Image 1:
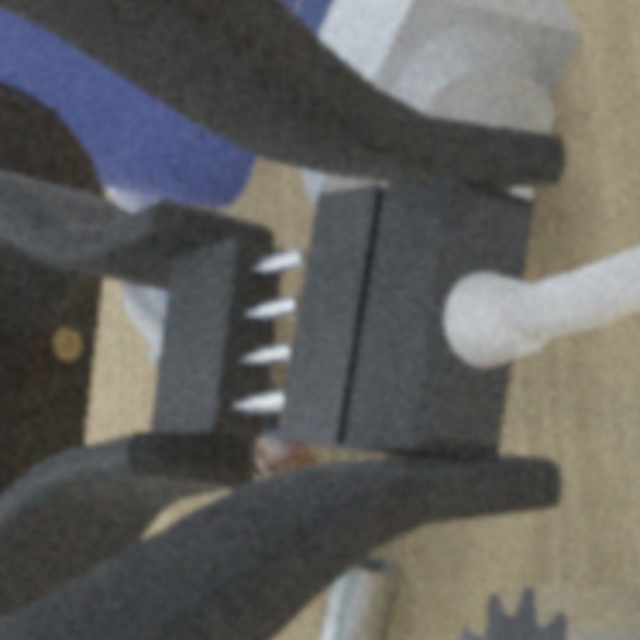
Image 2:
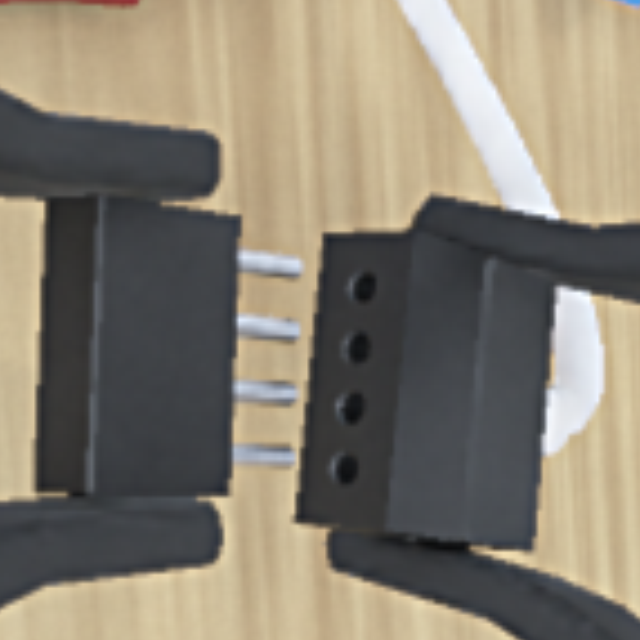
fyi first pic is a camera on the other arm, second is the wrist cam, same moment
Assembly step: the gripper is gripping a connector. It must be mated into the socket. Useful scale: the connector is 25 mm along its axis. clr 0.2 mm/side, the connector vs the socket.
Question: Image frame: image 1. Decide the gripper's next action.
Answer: Swing the connector's tail end 6° toward the top of the picture, pivoting on its leading end. Then slide it straight in.
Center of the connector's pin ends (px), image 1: [298, 326]
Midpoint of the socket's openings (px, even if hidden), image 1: [339, 325]
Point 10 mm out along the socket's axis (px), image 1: [287, 326]
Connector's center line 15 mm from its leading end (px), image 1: [226, 342]
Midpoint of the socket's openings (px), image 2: [353, 377]
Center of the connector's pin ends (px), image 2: [289, 362]
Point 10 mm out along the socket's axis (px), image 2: [277, 359]
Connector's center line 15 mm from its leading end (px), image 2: [160, 352]
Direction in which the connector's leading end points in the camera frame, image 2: [0.62, 0.05, 0.78]
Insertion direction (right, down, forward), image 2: [0.61, 0.15, 0.78]
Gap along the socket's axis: 8.2 mm
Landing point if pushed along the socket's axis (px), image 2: [351, 377]
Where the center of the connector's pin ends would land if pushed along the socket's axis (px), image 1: [340, 325]
